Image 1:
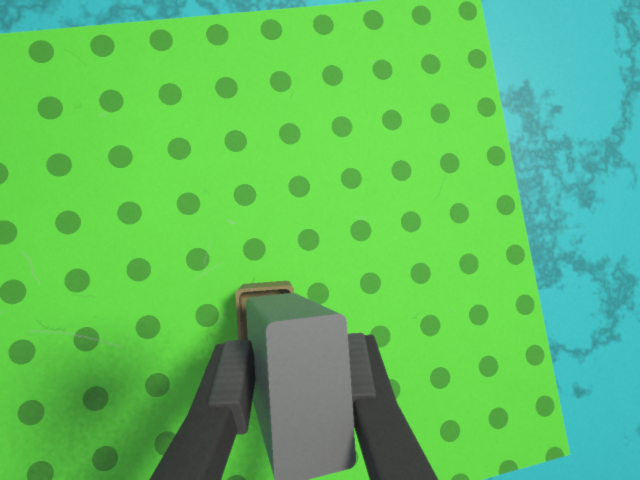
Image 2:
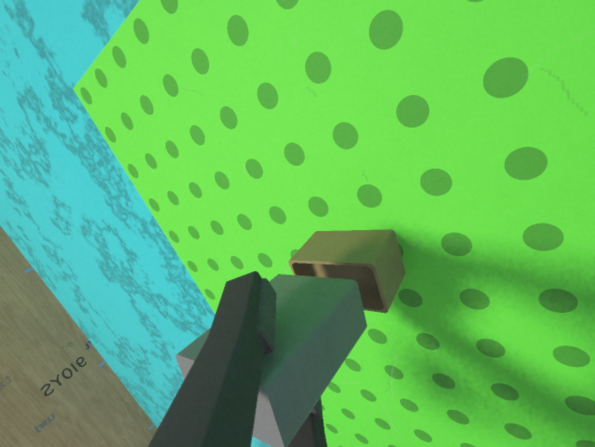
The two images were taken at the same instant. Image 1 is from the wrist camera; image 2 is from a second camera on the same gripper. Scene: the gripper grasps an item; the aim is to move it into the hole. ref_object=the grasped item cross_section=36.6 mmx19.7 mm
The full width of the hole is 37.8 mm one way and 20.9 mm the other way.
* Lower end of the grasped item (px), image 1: (275, 344)
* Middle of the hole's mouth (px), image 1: (267, 337)
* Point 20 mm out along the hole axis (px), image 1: (267, 351)
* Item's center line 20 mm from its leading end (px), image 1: (286, 360)
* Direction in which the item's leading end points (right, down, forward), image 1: [-0.28, 0.06, 0.96]
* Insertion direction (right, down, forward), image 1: [-0.12, 0.05, 0.99]
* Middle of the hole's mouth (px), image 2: (334, 285)
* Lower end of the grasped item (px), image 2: (318, 299)
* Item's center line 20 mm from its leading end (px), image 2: (288, 331)
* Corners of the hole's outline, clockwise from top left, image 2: (290, 262), (371, 266), (385, 310), (305, 300)
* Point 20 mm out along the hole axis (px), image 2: (311, 319)
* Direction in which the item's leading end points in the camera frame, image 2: [0.57, -0.34, 0.75]
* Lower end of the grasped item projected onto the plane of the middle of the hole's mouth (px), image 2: (332, 279)
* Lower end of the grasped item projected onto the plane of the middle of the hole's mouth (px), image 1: (275, 336)

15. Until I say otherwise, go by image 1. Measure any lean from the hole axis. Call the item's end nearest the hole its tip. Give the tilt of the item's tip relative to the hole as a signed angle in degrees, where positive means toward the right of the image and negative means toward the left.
-9°

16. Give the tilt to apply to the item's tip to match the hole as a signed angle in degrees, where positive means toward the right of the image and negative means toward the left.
+9°

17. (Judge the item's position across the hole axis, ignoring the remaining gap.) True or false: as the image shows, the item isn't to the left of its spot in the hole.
True

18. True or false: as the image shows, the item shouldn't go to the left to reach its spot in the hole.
False

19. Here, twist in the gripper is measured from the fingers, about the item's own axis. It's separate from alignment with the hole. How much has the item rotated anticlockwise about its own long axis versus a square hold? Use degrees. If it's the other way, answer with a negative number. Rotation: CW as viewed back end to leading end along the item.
0
